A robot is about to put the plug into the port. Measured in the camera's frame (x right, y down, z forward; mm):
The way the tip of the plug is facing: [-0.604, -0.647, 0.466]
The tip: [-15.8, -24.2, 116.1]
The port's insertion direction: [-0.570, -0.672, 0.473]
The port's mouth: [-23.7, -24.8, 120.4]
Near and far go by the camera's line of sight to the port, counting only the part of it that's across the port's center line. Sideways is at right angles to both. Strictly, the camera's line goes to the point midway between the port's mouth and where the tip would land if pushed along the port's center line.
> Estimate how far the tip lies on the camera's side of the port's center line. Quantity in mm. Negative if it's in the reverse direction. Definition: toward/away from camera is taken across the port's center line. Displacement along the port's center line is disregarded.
+1.1
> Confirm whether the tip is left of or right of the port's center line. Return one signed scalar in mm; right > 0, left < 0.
+5.7
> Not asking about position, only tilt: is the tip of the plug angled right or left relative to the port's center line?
left
